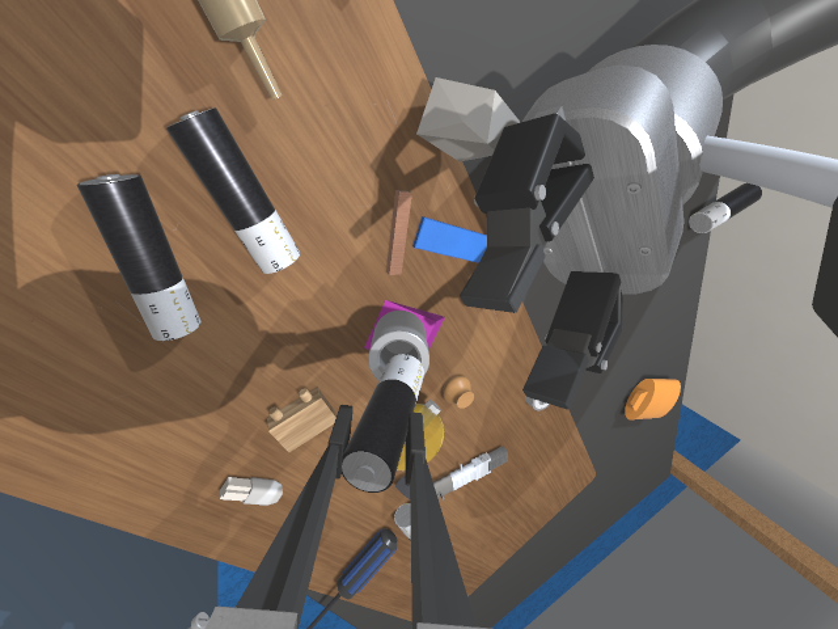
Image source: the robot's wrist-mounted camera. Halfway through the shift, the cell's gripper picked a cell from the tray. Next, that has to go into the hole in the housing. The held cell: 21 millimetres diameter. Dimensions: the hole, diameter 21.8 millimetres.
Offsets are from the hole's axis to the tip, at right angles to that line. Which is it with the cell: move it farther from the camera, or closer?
Move it closer to the camera, 4.3 mm.

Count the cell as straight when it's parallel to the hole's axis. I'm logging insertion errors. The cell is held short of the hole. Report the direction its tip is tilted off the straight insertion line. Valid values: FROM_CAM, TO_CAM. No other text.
TO_CAM

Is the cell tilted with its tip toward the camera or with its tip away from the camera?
It's tilted 7° with its tip toward the camera.

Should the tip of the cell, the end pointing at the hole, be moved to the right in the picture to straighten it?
No

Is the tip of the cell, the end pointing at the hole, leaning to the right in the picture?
Yes

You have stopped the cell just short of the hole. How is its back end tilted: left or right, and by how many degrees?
Left, 12°

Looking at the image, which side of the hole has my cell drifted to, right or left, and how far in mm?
Right, 3.5 mm
